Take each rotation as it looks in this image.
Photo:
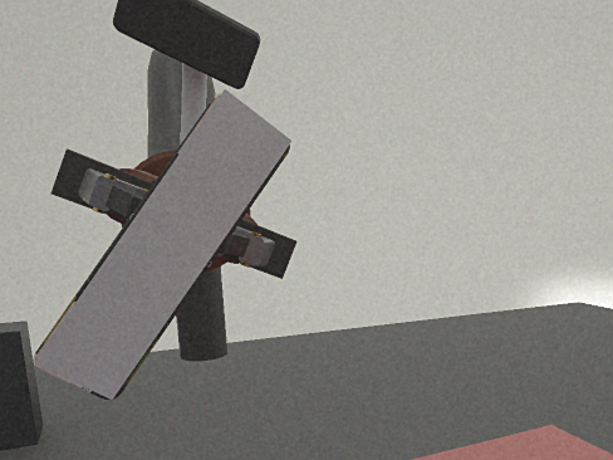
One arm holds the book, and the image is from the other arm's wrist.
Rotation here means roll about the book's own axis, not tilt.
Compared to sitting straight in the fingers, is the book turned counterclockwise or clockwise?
Clockwise
